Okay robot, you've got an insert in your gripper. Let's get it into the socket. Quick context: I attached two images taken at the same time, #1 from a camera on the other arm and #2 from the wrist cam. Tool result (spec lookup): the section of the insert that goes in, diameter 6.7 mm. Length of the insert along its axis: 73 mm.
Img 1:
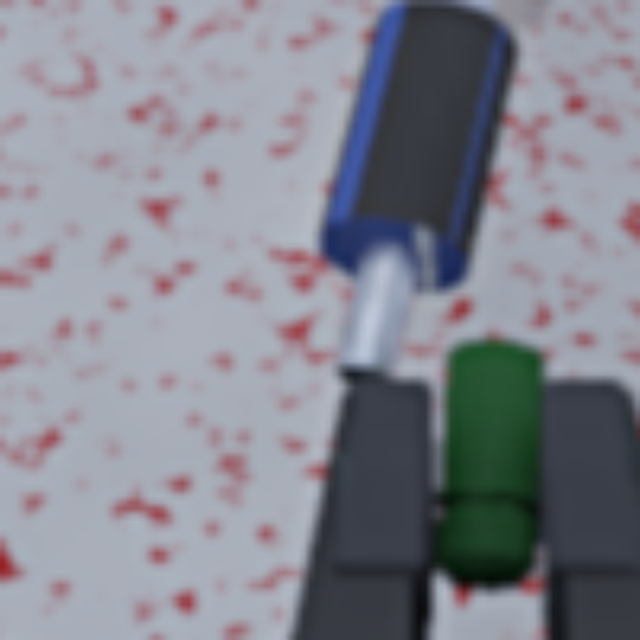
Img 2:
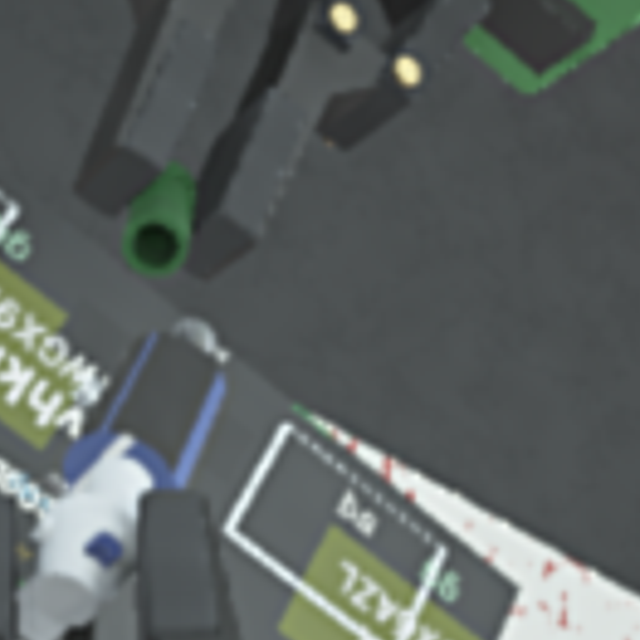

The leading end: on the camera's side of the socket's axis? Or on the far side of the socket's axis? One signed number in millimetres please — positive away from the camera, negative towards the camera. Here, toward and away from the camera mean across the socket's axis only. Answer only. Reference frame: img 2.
14.2

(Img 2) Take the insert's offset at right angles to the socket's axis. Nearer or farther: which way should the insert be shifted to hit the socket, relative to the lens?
Nearer

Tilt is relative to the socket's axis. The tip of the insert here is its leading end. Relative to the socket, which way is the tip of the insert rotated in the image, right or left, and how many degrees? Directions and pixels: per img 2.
Right, 9 degrees
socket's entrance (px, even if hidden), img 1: (495, 358)
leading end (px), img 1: (362, 377)
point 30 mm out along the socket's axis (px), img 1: (508, 103)
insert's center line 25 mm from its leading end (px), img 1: (410, 184)
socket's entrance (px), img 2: (154, 246)
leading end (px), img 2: (194, 335)
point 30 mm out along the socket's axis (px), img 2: (137, 336)
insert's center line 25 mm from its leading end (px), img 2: (157, 410)
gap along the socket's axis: 0.6 mm
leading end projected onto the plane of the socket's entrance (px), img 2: (194, 333)
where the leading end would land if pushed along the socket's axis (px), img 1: (362, 383)

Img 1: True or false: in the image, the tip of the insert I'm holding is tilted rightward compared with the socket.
False

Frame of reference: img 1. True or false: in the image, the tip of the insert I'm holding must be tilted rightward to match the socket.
True

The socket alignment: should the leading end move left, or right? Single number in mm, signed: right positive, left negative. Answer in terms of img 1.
13.8

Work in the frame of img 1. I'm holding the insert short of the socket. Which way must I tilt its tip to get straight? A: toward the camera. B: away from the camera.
B

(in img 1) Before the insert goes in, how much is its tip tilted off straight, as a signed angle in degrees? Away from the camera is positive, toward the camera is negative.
-5°
